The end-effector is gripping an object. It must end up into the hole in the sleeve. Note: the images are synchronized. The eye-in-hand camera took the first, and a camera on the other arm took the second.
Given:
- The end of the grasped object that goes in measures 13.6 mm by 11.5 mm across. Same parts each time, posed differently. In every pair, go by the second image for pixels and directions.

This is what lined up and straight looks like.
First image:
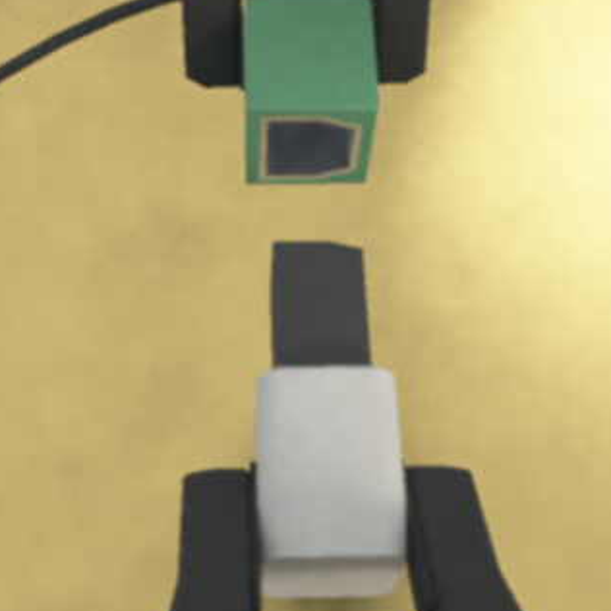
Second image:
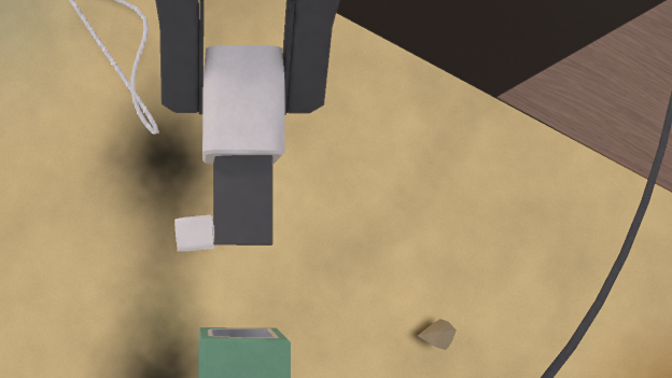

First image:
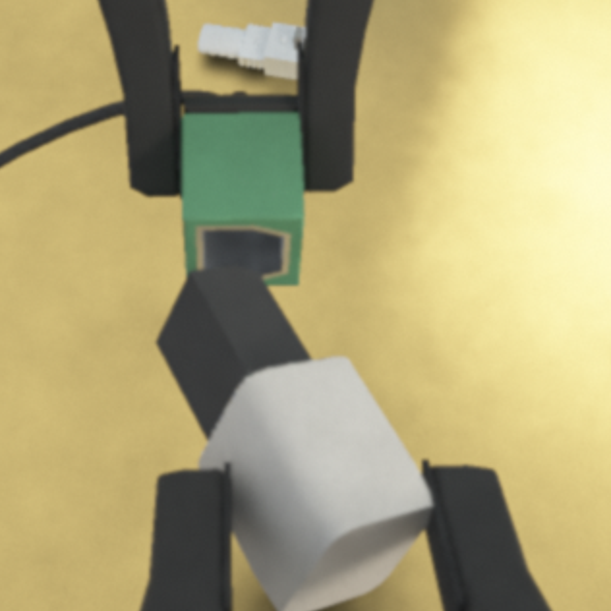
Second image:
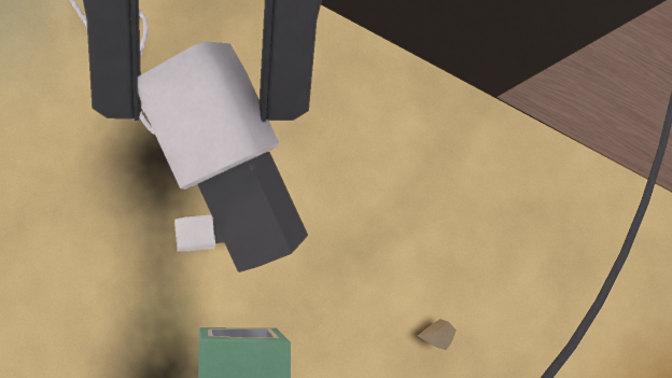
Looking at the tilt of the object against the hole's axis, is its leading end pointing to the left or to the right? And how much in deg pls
Right, 25°
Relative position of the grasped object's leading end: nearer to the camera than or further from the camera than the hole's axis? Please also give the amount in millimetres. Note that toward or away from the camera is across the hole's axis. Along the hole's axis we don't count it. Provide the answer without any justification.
Nearer, 14.1 mm
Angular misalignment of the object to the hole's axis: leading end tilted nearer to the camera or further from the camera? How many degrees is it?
Further, 7°
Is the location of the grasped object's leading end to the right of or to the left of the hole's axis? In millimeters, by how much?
Right, 6.1 mm
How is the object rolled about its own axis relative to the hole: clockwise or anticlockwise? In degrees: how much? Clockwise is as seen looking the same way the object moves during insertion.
Clockwise, 24°
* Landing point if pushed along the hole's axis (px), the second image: (273, 343)

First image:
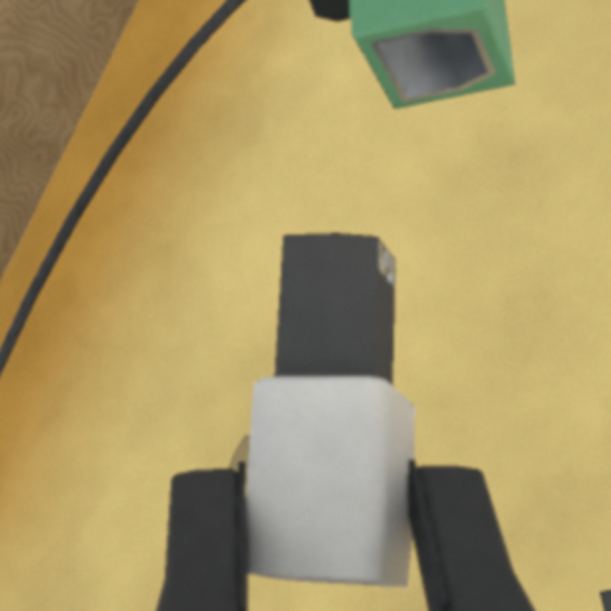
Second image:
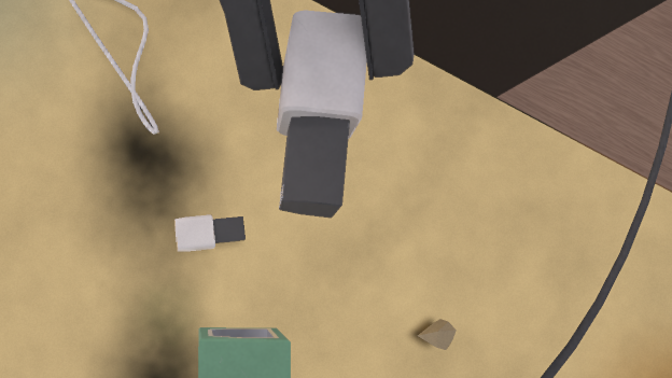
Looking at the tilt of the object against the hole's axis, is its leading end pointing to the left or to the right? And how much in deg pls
Left, 6°
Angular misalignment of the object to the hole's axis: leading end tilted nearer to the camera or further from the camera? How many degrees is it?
Nearer, 8°
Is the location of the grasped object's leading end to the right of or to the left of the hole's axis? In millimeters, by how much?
Right, 13.7 mm
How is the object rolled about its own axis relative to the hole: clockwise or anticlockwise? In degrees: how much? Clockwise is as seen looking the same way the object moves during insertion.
Clockwise, 3°
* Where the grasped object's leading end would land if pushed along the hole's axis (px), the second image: (309, 334)

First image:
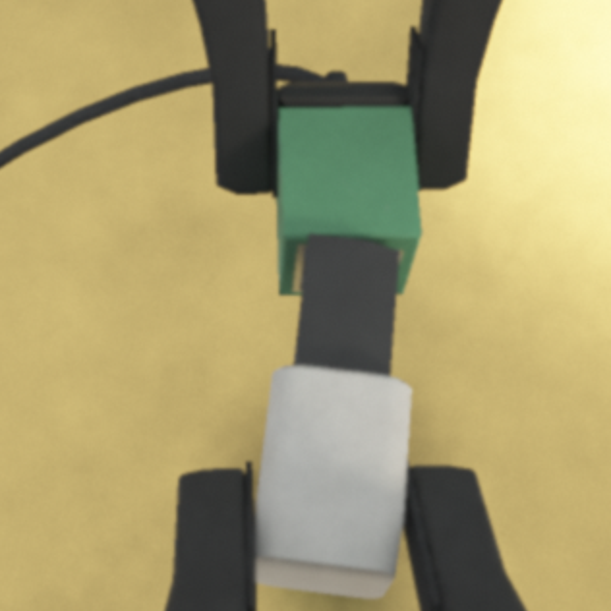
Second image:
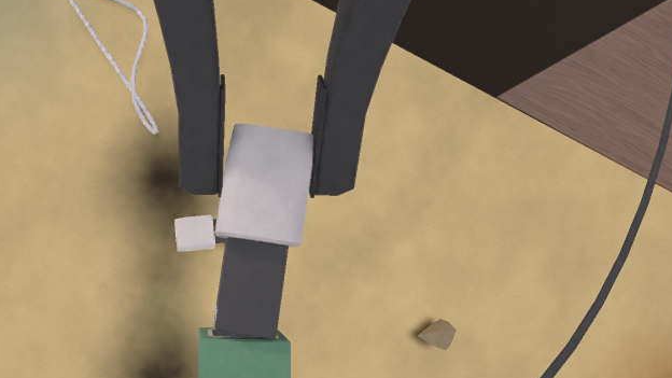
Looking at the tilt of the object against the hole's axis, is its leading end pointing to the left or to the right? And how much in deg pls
Left, 8°
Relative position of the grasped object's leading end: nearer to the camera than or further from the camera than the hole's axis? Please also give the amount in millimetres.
Nearer, 5.0 mm
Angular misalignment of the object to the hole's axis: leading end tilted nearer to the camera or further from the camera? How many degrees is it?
Nearer, 1°
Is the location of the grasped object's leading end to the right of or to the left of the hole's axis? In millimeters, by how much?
Right, 0.3 mm
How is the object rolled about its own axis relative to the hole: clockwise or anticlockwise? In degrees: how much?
0°
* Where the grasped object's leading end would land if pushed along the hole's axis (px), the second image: (242, 336)
